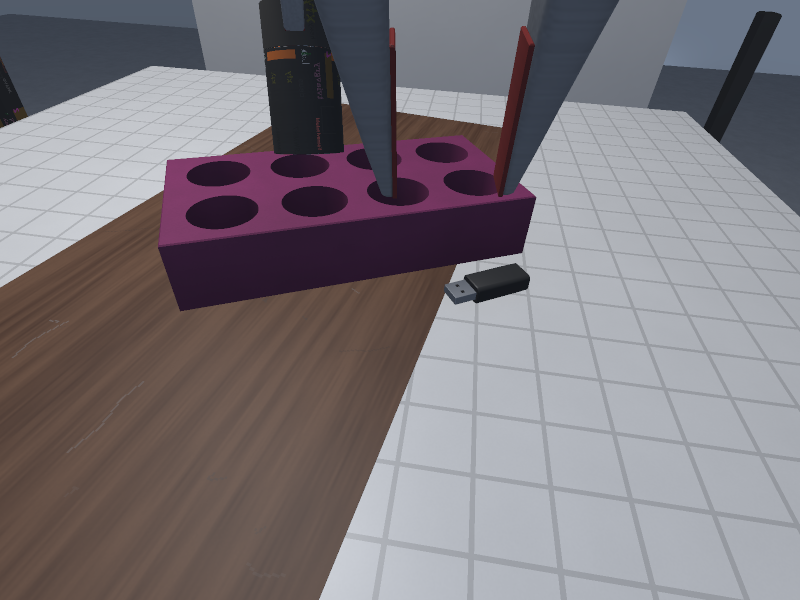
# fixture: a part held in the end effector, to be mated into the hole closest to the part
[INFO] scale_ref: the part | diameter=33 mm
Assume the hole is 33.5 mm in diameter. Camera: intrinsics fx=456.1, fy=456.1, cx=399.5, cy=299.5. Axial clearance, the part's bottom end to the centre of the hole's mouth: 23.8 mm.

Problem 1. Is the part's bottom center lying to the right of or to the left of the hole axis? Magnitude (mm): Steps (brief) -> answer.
Bottom at x=309, y=153, hole at x=315, y=200
Gap along the axis ≈ 23.8 mm
Pushed straight in, it lands at x=313, y=198
Its miss has a component of 1.5 px left
Scale that way ≈ 1.99 px/mm
Offset = 1.5 / 1.99 = 0.8 mm
Answer: 0.8 mm left
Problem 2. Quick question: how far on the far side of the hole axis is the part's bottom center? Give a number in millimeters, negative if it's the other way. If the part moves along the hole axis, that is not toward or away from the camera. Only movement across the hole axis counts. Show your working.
Bottom at x=309, y=153, hole at x=315, y=200
Gap along the axis ≈ 23.8 mm
Pushed straight in, it lands at x=313, y=198
Its miss has a component of 2.4 px to the far side
Scale that way ≈ 0.92 px/mm
Offset = 2.4 / 0.92 = 2.6 mm
Answer: 2.6
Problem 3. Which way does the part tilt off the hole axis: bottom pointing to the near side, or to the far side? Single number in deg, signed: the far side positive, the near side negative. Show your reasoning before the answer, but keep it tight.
If it were straight, the part would be seen about 68° from end-on
It's seen about 88° from end-on
Its back end leans 88 - 68 = 20° to the far side, so its bottom points to the near side
Answer: -20
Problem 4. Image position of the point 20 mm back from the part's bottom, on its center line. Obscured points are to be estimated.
x=306, y=107
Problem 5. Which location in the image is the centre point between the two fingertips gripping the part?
x=298, y=30
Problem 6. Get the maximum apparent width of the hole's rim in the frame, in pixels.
67
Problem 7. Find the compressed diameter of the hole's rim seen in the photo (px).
31
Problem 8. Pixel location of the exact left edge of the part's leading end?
x=274, y=153
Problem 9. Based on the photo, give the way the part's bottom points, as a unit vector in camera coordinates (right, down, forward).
[0.01, 0.94, 0.35]
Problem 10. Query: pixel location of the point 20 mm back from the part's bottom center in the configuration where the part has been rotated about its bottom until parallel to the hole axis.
x=305, y=109
